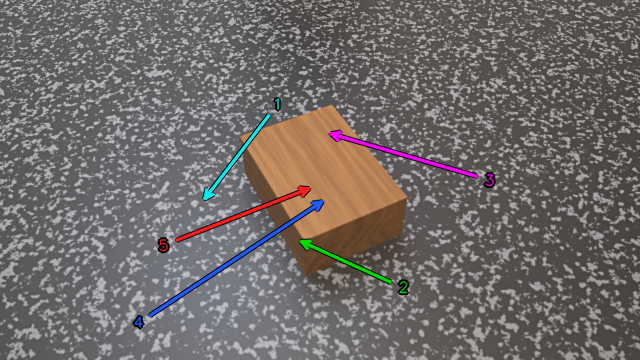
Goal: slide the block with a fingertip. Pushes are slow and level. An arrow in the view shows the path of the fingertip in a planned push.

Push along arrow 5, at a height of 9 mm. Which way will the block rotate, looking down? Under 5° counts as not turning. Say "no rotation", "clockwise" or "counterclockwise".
no rotation
